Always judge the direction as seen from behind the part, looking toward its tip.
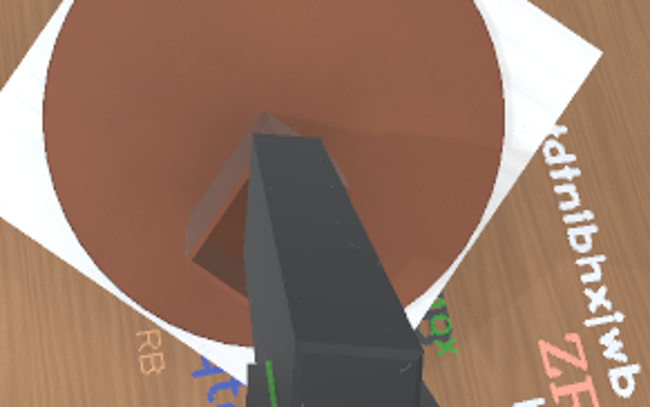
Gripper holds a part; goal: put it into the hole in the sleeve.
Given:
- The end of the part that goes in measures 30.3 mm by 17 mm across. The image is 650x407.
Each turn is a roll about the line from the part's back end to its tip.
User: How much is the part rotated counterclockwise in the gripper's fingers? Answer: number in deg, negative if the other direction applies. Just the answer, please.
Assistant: -4
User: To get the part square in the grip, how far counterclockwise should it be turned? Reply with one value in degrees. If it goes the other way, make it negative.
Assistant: +4
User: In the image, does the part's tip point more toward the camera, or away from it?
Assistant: away
